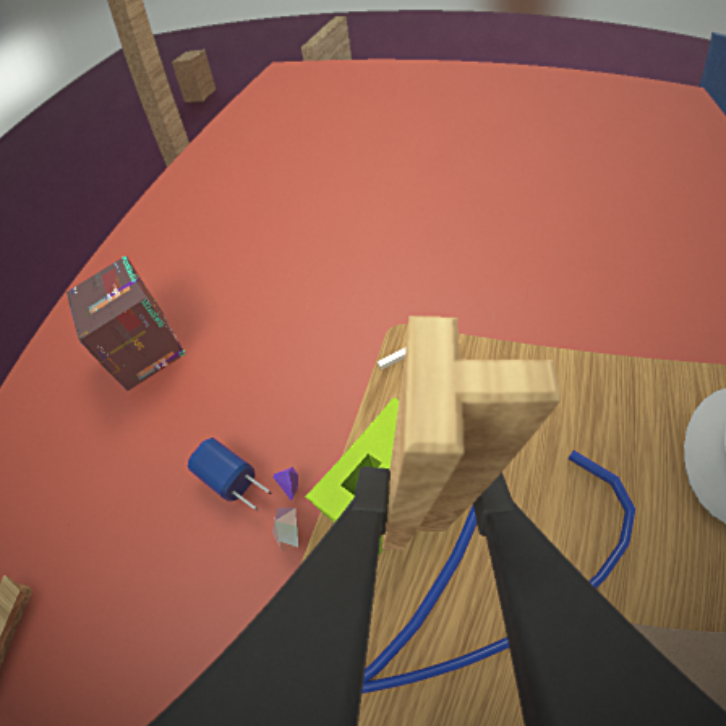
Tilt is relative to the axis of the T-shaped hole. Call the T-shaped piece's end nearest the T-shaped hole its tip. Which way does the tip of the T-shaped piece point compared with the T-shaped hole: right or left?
Left
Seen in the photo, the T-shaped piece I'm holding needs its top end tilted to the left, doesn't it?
Yes
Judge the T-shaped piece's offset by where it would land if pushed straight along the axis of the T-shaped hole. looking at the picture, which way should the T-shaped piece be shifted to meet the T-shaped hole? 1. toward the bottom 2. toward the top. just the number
2
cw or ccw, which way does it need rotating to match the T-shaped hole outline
cw
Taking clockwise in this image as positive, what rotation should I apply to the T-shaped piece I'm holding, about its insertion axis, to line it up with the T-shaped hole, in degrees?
+34.4°
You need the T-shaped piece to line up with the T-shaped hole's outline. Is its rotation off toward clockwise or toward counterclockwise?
It's off toward counterclockwise.
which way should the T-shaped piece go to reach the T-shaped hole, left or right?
left
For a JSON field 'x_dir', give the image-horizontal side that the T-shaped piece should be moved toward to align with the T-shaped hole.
left
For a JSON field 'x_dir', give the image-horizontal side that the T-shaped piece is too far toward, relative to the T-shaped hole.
right
